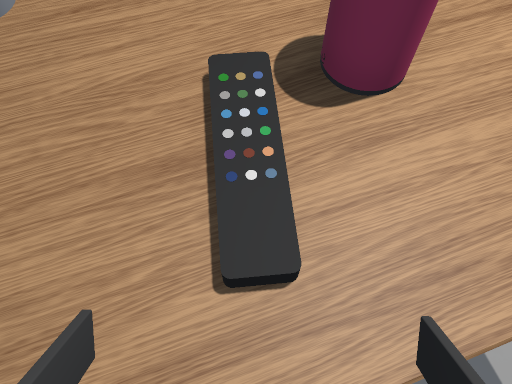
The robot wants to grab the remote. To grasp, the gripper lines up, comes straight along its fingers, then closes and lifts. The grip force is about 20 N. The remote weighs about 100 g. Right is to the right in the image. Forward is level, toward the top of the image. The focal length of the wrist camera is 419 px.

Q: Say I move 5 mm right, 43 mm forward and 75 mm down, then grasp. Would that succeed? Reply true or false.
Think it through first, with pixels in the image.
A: Open fingertips: (166, 273) and (362, 277)
Their height above the table: 21 mm
Way in: clear.
Between the pads: nothing. They close 2 mm short of it.
Answer: false
